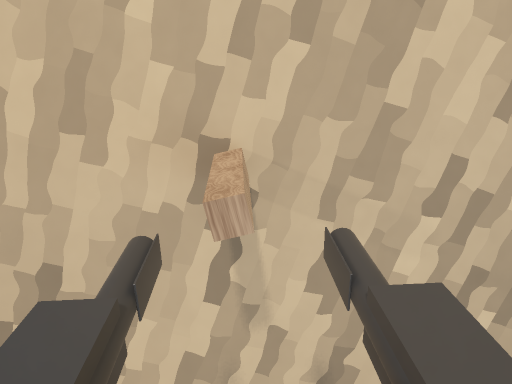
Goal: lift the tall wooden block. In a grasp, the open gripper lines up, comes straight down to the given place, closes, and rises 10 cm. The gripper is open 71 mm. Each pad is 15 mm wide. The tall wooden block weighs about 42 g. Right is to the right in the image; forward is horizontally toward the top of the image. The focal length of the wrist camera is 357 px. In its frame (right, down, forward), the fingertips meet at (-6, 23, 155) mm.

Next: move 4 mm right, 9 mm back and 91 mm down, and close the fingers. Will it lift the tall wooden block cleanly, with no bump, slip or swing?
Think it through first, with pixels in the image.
Open fingertips: (193, 194) and (298, 191)
Their height above the table: 72 mm
Way in: clear.
The fingers overlap it by 42 mm from their tips.
Width at the pads: 29 mm
Once gripped, the pads press on it head-on.
Weight: about 42 g
Center of mass: (230, 185), 0 mm horizontally from the middle of where it's gripped
The pads can hold that.
Answer: Yes
